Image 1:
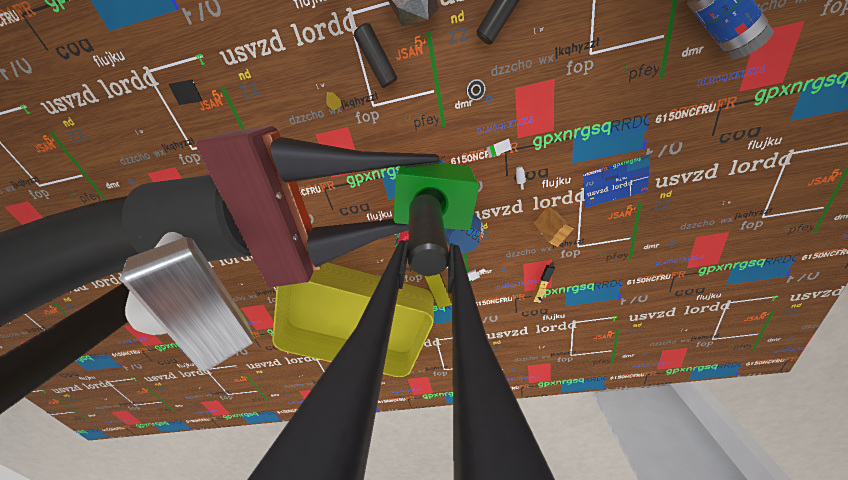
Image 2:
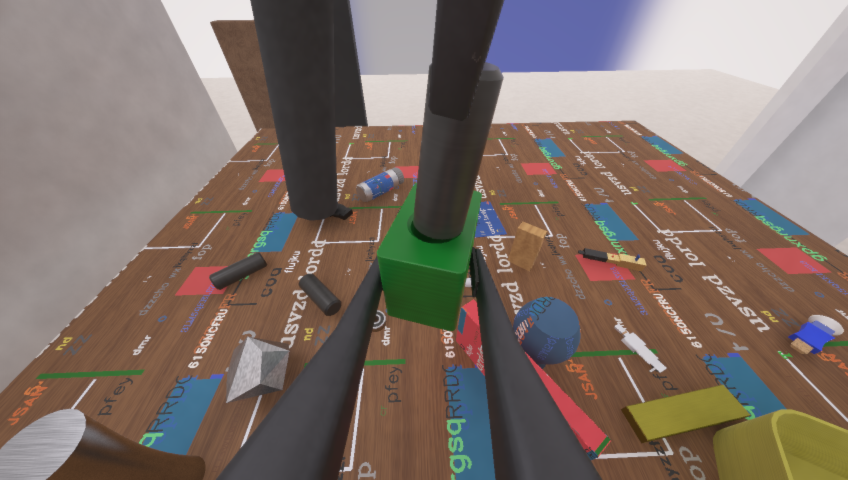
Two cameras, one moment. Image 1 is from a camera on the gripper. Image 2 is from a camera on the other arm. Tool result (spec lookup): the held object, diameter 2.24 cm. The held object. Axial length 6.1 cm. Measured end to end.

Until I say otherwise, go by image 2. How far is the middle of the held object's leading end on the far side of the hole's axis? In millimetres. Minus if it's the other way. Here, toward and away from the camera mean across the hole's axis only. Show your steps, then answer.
Image 2: tip at [437, 225], hole at [435, 223]
Image 1: tip at [424, 207], hole at [430, 204]
Let g be the gap along the axis, d the offset away from image 2's camera, and s the offset to the right in image 2
s ≈ 1.1 mm
In image 2 it looks -0.8 mm out along the axis: 0.76 g + 0.65 d = -0.8
In image 1 it looks -3.8 mm across the axis (right is positive): 0.99 d + 0.11 s = -3.8
Solving: g = 2.3 mm, d = -4.0 mm
So: -4.0

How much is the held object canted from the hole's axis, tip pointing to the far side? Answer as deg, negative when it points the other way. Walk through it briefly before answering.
If it were straight, the held object would be seen about 49° from end-on
It's seen about 52° from end-on
Its tail end leans 52 - 49 = 3° to the far side, so its tip points to the near side
So: -3

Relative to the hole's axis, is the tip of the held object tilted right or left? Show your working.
Tip at [437, 225]
30 mm back along its center line: [449, 162]
If it were straight, that would be at [440, 163]
The difference has a component of 8.8 px right
At about 2.74 px/mm, that's 8.8 / 2.74 = 3.2 mm
Its tail end leans asin(3.2 / 30) = 6° that way, so its tip points left
So: Left
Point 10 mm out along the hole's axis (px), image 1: [430, 209]
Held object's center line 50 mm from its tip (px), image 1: [428, 250]
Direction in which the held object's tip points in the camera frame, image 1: [-0.03, -0.57, 0.82]
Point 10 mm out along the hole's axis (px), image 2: [436, 206]
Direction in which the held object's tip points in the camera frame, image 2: [-0.11, 0.74, 0.66]
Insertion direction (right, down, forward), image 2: [0.00, 0.72, 0.69]
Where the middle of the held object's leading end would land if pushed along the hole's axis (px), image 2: [437, 229]
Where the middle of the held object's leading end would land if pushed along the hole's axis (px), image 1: [424, 206]
